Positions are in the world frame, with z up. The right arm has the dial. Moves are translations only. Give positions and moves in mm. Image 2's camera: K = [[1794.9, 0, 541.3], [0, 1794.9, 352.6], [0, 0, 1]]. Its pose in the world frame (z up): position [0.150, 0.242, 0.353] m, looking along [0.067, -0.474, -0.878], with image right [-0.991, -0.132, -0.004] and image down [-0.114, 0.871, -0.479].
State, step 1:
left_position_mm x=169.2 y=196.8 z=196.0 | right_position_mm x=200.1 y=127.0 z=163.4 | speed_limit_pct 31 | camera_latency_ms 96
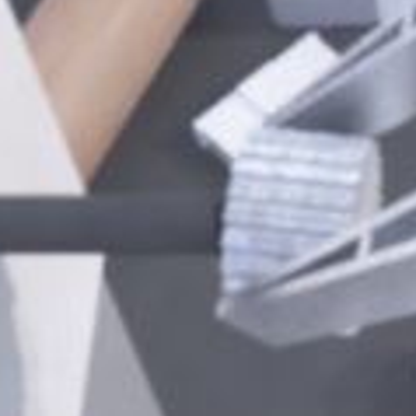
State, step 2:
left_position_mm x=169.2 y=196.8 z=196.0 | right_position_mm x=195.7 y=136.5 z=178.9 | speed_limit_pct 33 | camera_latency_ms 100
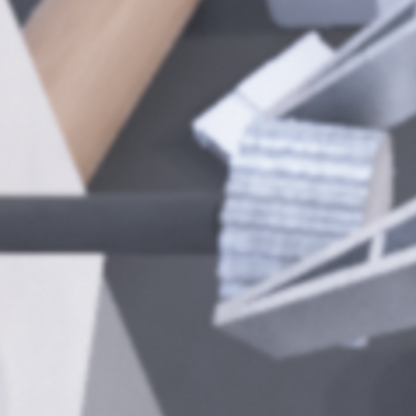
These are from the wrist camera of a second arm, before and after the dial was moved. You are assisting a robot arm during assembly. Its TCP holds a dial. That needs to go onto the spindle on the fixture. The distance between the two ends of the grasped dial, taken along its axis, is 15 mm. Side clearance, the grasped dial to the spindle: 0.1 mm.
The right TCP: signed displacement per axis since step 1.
x=-4.4 y=9.5 z=15.5
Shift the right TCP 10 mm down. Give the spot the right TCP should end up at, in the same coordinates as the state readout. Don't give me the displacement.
x=195.7 y=136.5 z=168.9
